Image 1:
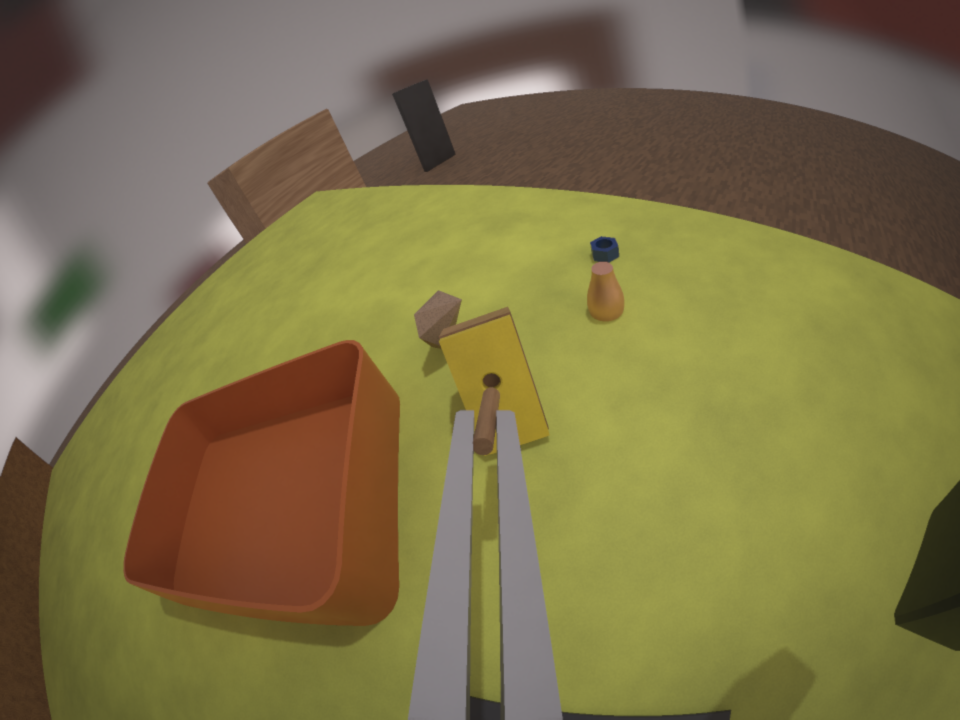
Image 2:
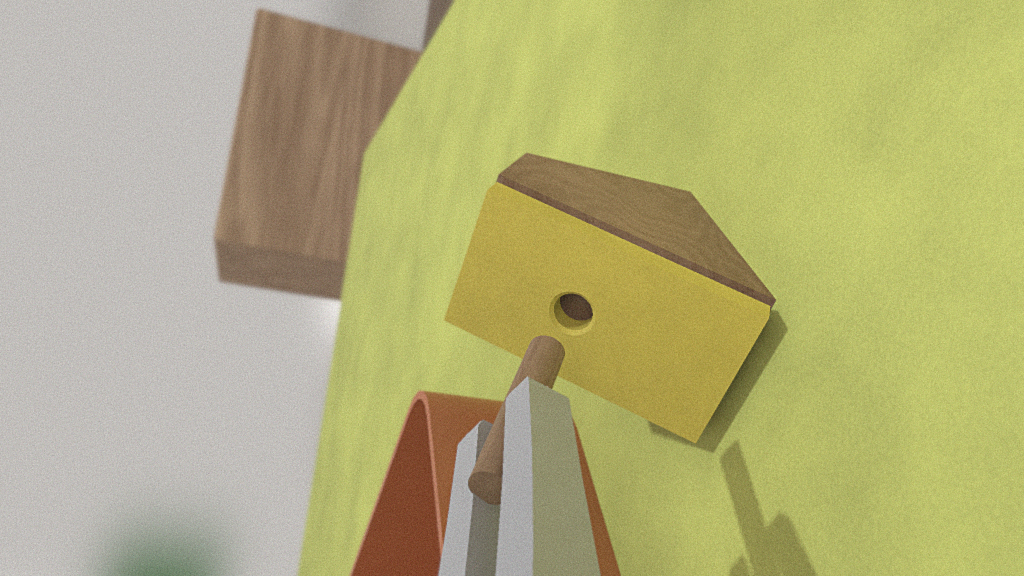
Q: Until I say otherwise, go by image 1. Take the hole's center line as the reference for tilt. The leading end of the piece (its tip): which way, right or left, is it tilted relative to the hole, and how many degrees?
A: Right, 6°
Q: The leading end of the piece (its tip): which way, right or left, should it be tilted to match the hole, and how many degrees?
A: Left, 6°
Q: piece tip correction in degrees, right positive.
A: -6
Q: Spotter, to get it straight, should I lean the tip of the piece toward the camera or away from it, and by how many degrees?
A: Away from the camera, 7°
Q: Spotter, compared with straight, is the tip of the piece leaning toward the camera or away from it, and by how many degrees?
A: Toward the camera, 7°
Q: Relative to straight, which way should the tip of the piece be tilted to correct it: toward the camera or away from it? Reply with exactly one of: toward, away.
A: away
